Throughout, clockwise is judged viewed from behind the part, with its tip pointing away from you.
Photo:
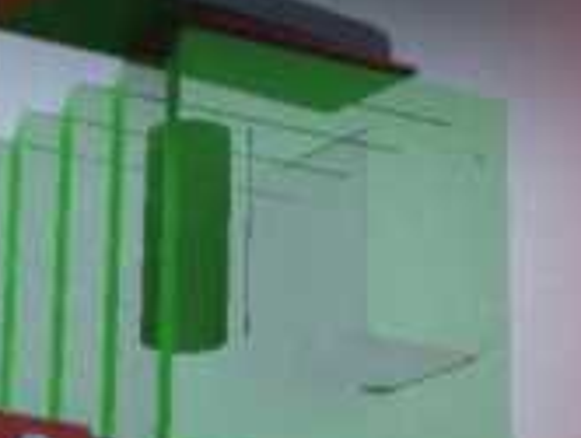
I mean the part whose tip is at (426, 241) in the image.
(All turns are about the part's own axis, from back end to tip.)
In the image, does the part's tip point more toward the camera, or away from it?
toward
